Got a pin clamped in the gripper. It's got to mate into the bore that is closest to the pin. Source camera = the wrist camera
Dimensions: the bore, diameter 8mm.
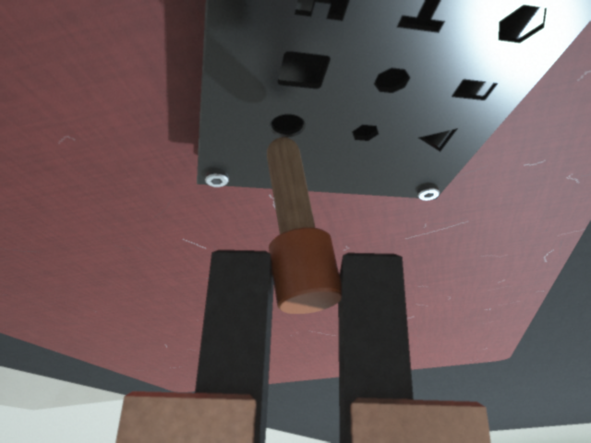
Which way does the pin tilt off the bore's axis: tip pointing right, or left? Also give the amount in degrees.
left, 6 degrees
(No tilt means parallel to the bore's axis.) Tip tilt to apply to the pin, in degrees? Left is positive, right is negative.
-6°
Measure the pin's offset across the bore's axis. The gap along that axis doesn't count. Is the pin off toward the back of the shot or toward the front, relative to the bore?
Toward the front
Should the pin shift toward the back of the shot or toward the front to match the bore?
Toward the back
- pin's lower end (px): (280, 141)
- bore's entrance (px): (287, 126)
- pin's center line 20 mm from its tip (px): (294, 215)
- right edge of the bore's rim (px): (303, 125)
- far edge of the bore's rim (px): (287, 136)
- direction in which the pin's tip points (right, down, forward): [-0.16, -0.87, 0.47]
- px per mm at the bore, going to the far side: 2.6
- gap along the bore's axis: 7.7 mm
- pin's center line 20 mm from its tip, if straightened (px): (284, 216)
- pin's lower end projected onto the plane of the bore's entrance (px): (279, 115)
